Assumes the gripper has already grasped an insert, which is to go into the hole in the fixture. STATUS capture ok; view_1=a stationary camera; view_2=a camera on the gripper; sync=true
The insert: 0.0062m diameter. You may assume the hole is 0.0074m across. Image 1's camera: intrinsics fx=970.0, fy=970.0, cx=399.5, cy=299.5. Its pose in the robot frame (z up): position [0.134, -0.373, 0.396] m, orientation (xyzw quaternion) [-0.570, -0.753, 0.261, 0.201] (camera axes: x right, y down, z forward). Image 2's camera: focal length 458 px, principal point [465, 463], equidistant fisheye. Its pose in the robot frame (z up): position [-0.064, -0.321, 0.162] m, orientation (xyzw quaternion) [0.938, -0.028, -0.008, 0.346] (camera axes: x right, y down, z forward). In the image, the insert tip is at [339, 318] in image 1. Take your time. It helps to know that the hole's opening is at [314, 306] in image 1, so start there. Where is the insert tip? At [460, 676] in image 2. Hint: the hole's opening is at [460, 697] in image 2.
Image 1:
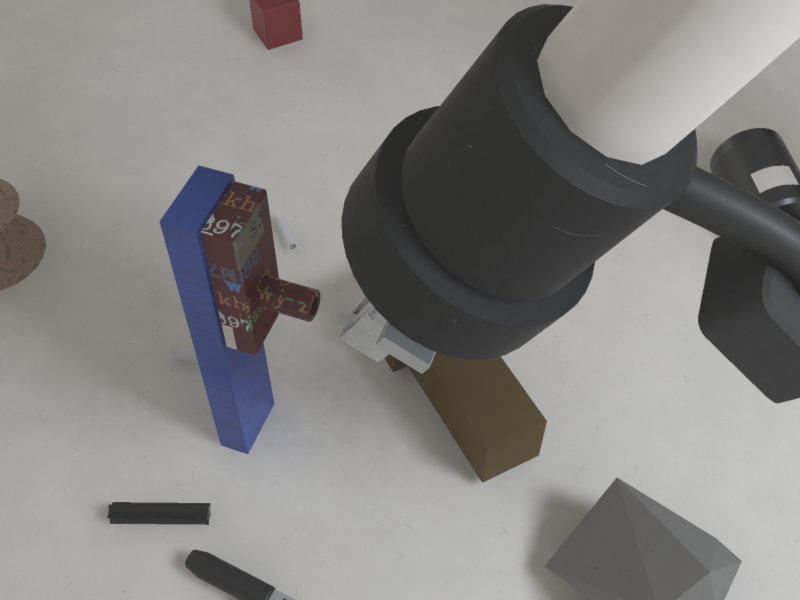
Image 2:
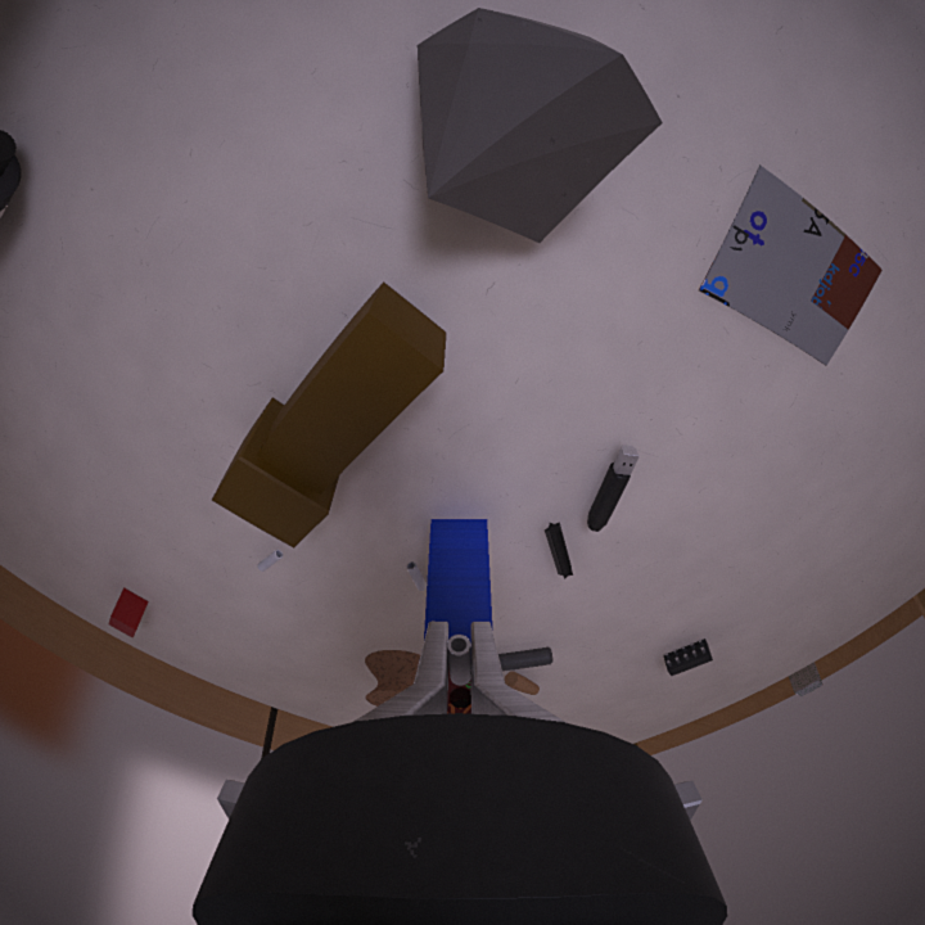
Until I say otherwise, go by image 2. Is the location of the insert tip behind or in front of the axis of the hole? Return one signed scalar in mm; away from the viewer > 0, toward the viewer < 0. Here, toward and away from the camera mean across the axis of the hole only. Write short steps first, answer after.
Image 2: tip at [460, 676], hole at [460, 697]
Image 1: tip at [339, 318], hole at [314, 306]
Let g be the gap along the axis, d the offset away from image 2's camera, and s the offset to the right in image 2
s ≈ -0.2 mm
In image 2 it looks 6.7 mm out along the axis: 0.35 g + 0.94 d = 6.7
In image 1 it looks 10.4 mm out along the axis: 0.96 g + 0.23 d - 0.17 s = 10.4
Solving: g = 10.0 mm, d = 3.4 mm
=> 3.4

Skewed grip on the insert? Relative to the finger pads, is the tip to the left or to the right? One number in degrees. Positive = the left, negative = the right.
-1
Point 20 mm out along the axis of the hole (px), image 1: [364, 320]
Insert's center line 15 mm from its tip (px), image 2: [459, 655]
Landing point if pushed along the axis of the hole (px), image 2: [460, 687]
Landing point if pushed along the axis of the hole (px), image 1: [315, 311]

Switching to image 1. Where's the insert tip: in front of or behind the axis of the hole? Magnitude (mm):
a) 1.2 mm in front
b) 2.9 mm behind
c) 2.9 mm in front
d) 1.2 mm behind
b
